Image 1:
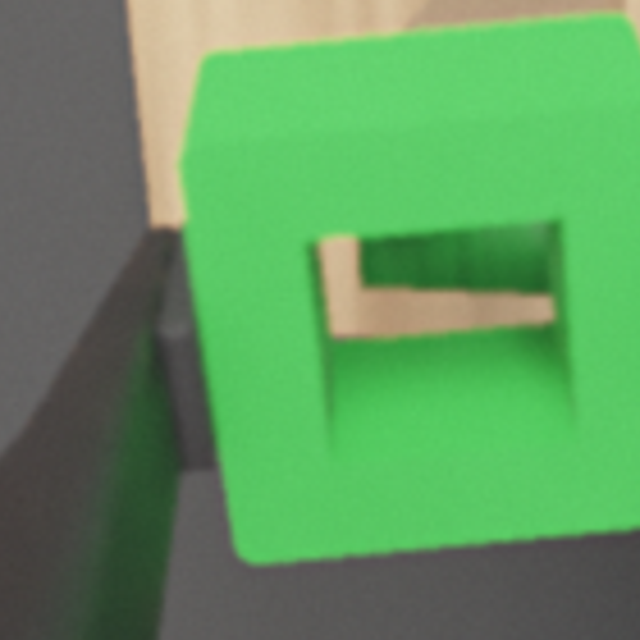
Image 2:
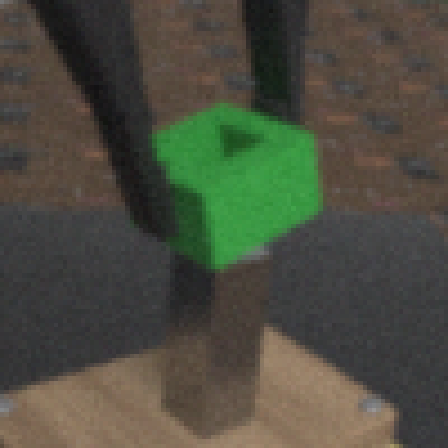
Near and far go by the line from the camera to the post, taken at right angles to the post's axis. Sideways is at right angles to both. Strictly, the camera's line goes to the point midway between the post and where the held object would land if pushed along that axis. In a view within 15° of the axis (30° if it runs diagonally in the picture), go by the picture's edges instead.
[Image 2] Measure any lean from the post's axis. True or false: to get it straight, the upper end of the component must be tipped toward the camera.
False

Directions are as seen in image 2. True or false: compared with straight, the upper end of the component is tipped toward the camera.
True

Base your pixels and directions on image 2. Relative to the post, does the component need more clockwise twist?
Yes.

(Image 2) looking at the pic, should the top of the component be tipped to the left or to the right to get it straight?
right

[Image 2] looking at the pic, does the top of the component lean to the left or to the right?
left

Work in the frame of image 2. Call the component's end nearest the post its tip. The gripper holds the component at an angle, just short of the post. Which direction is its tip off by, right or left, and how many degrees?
Right, 13 degrees
